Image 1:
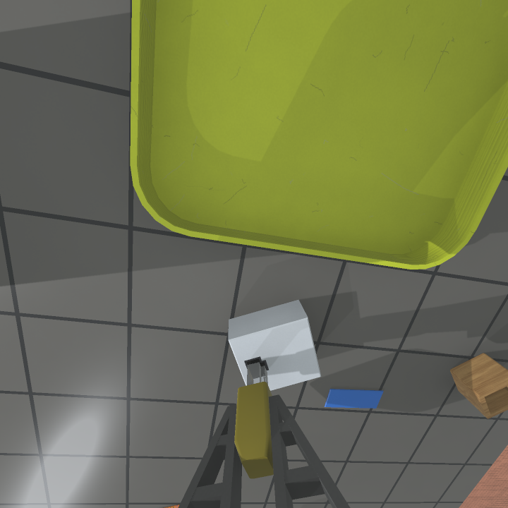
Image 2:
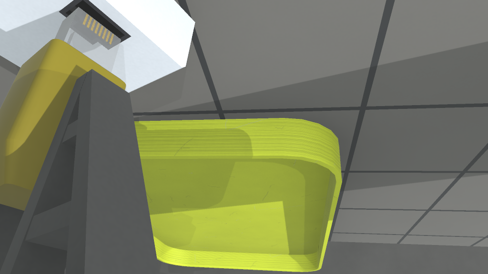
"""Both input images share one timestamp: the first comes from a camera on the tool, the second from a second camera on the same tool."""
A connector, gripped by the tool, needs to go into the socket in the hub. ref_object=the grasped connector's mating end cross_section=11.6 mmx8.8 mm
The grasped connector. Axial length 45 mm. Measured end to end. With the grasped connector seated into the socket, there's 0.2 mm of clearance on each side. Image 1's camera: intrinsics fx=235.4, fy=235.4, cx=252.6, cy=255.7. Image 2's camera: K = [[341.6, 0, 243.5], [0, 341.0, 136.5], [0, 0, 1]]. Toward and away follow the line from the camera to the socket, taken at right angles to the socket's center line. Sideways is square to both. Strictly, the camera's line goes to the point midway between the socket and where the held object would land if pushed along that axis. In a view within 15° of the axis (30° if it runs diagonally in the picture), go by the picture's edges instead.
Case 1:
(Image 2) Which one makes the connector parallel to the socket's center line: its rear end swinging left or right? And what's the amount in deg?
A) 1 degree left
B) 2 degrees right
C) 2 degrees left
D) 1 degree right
C
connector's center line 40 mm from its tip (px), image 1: [257, 454]
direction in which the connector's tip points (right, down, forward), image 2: [0.00, -0.83, 0.55]
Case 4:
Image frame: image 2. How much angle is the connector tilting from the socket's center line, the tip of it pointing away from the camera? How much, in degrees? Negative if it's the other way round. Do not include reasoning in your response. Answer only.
4
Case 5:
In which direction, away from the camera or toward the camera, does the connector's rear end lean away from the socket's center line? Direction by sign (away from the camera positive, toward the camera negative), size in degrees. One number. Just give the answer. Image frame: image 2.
-4
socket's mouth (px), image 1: [255, 368]
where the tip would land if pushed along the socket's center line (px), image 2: [95, 24]
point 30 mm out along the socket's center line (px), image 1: [261, 422]
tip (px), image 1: [256, 371]
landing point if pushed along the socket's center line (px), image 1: [256, 368]
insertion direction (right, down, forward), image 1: [-0.08, -0.34, 0.94]
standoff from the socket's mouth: 2.0 mm
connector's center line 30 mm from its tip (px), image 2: [55, 131]
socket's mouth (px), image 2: [96, 24]
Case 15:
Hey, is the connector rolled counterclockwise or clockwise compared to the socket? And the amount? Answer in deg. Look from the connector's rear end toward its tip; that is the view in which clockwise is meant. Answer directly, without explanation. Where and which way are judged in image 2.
counterclockwise, 2 degrees
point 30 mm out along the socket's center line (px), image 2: [52, 126]
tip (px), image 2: [92, 29]
